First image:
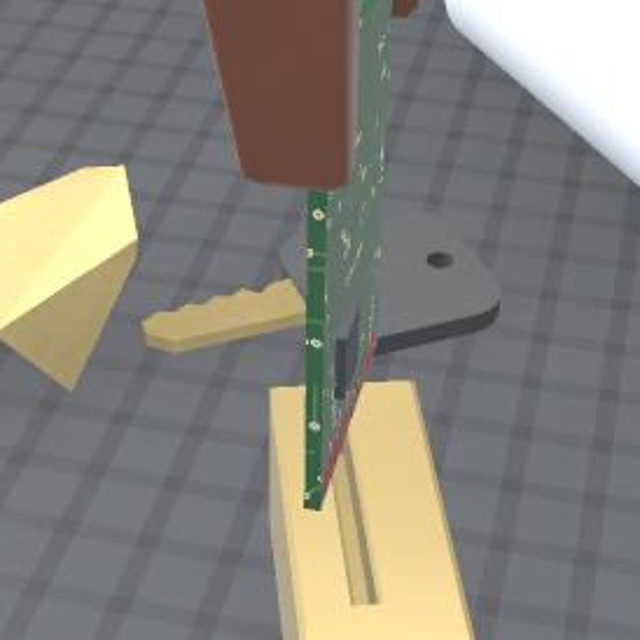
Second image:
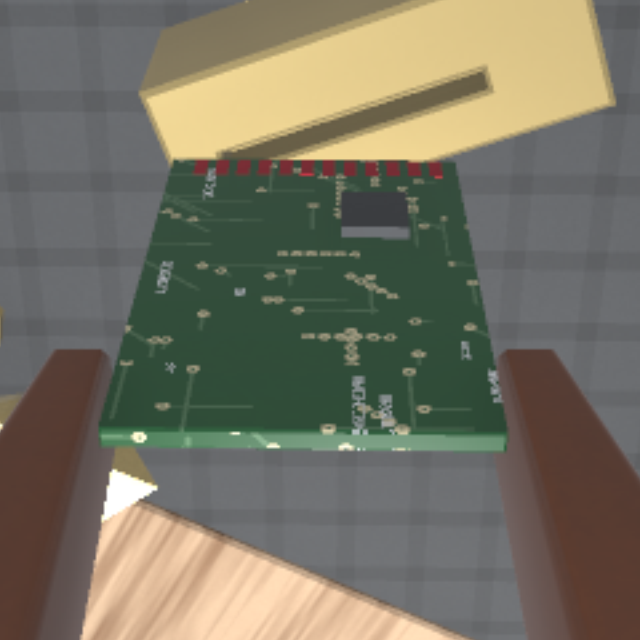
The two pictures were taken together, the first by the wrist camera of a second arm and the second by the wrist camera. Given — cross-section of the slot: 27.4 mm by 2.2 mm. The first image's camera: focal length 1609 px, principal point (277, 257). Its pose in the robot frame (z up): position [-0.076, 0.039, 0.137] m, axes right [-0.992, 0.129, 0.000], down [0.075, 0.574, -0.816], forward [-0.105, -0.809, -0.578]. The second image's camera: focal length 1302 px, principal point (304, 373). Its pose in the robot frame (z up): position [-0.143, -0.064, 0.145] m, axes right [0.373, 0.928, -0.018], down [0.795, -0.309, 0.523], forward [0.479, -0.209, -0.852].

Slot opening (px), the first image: (349, 500)
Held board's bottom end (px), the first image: (342, 421)
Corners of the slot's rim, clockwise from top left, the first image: (324, 413), (344, 412), (378, 600), (355, 602)
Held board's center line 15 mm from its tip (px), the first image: (346, 303)
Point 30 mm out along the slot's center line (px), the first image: (357, 261)
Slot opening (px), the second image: (352, 123)
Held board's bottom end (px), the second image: (314, 166)
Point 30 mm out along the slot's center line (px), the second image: (357, 257)
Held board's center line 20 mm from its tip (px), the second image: (310, 260)
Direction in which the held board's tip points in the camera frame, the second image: [0.02, -0.52, 0.85]
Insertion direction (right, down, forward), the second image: [0.02, -0.52, 0.85]
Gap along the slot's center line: 7.1 mm
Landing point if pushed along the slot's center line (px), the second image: (314, 139)
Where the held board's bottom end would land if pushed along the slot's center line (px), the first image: (341, 473)
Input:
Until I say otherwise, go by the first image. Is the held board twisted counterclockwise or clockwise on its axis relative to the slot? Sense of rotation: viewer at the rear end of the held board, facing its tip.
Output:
Clockwise
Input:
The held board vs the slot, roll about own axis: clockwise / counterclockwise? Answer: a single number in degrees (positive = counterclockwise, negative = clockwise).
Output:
-19
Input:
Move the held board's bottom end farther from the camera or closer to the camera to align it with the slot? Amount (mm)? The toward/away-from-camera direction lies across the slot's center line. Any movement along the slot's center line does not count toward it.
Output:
4.0 mm closer
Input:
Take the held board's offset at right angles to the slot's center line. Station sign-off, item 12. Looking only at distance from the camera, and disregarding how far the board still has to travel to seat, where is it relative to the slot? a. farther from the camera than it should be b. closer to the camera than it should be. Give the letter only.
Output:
a
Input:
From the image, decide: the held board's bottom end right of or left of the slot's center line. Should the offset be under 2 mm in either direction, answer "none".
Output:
none
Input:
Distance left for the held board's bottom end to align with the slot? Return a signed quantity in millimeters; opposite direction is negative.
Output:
-1.0
